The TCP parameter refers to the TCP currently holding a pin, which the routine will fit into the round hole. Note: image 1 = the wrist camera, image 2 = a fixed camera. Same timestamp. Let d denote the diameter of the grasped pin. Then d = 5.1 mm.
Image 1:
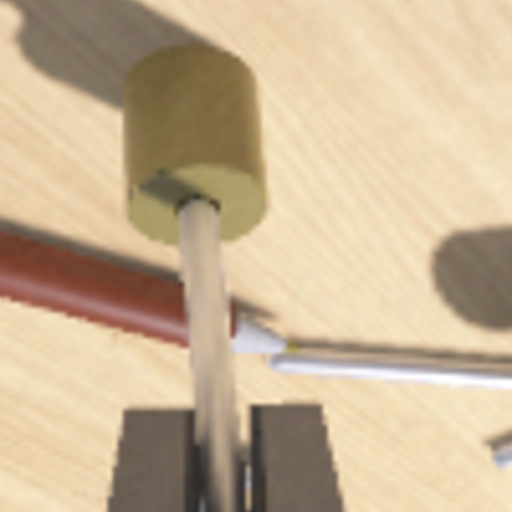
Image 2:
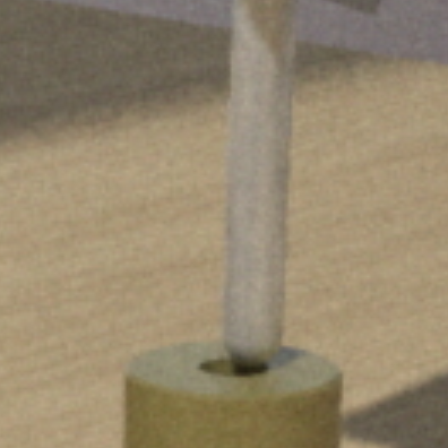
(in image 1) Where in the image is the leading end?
(196, 203)
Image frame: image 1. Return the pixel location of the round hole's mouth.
(197, 209)
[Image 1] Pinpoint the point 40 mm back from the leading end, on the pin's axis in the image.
(225, 500)
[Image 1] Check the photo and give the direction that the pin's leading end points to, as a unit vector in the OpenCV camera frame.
[-0.10, -0.85, 0.52]
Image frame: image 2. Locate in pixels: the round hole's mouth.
(233, 367)
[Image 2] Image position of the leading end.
(250, 364)
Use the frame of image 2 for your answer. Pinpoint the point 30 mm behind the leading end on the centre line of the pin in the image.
(264, 8)
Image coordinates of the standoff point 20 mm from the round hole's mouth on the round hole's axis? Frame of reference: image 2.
(239, 130)
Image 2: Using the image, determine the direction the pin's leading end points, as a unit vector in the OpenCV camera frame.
[-0.05, 0.95, 0.31]
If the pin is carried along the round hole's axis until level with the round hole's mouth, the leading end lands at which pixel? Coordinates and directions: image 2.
(250, 366)
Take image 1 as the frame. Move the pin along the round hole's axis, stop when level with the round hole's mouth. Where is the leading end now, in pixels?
(196, 202)
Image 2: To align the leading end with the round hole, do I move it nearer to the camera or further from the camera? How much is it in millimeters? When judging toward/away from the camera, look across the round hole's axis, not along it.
nearer, 0.5 mm
